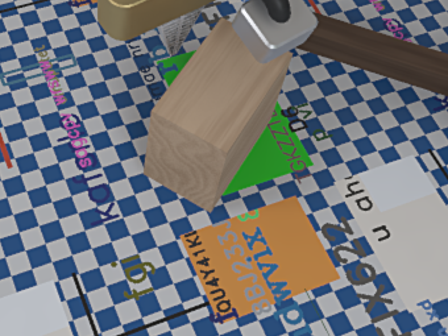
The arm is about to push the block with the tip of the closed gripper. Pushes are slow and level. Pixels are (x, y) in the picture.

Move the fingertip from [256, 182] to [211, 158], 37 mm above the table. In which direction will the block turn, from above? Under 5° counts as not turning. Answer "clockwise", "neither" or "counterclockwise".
clockwise
